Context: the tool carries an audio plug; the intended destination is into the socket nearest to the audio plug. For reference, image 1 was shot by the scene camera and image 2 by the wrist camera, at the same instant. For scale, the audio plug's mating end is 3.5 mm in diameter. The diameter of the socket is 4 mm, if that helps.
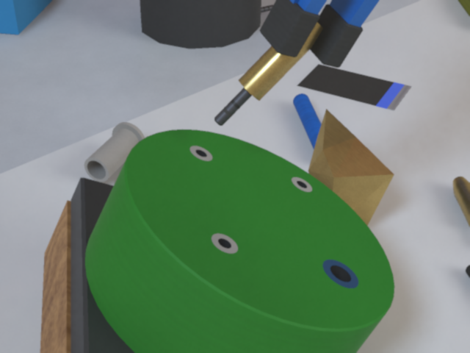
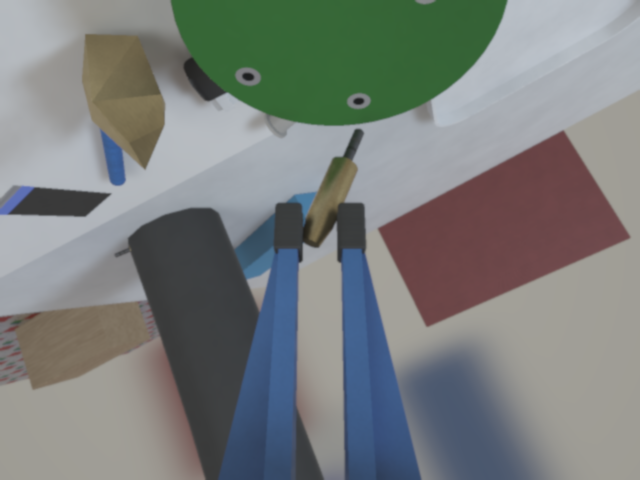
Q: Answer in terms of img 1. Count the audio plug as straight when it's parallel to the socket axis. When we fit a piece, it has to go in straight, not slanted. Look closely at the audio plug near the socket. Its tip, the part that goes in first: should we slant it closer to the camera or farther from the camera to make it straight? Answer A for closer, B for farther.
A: B
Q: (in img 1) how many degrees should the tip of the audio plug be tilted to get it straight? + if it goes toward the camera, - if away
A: -14°
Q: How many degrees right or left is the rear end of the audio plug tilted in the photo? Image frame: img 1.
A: 17° right.
